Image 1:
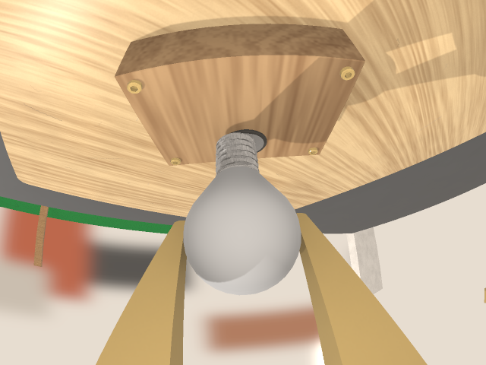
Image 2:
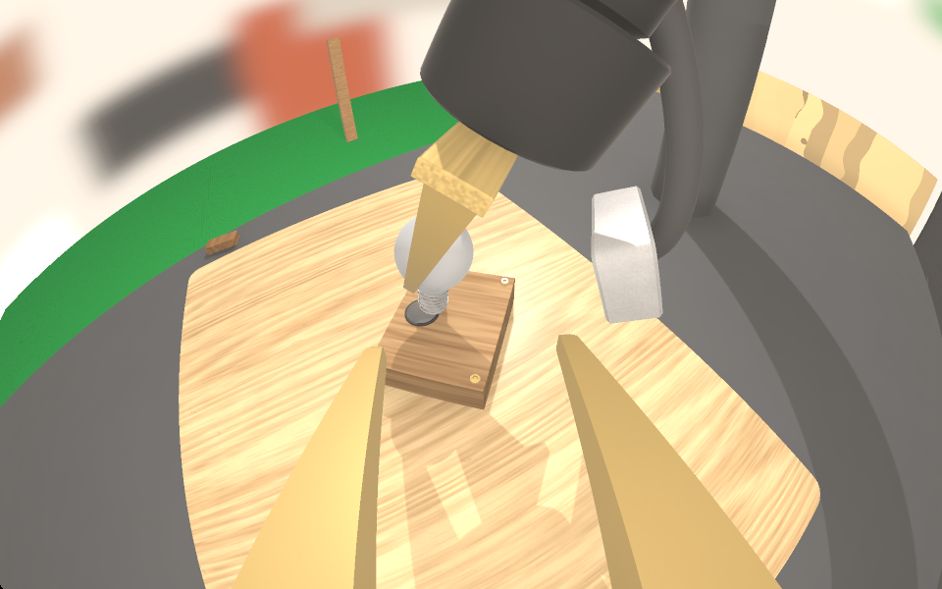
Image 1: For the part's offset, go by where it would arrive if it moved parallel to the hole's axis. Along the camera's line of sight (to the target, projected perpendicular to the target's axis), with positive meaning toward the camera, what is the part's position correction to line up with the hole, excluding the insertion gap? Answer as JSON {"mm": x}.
{"mm": -6}
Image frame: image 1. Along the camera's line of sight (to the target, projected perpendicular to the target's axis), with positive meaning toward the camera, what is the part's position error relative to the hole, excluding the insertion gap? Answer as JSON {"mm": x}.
{"mm": 6}
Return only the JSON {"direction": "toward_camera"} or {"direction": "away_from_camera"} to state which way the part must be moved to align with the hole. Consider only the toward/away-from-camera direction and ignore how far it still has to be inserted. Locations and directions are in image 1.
{"direction": "away_from_camera"}
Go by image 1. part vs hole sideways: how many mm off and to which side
4 mm, left
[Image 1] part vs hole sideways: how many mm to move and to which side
4 mm, right
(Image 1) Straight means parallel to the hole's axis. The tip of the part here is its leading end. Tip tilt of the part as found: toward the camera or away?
As found, the tip is tilted 8.2° away from the camera.
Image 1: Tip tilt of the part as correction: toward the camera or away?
As correction, the tip should be tilted 8.2° toward the camera.
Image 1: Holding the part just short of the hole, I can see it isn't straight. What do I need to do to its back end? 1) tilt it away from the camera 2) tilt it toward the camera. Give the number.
1
